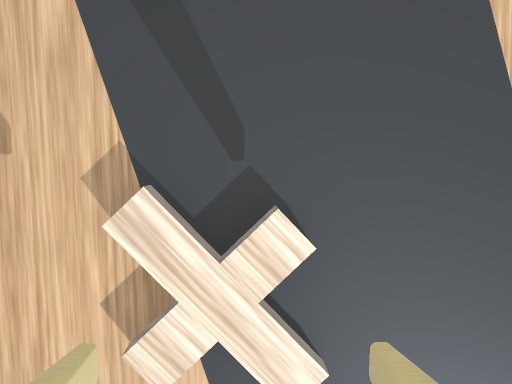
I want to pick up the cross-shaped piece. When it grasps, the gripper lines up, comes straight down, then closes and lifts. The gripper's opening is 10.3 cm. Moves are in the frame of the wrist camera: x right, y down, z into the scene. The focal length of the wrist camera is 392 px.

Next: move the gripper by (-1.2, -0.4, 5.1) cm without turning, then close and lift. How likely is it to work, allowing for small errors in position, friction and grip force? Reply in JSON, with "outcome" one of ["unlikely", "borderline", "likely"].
{"outcome": "likely"}

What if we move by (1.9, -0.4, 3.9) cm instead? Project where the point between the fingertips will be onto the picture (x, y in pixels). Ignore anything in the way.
(279, 317)

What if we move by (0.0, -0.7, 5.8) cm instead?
(241, 300)
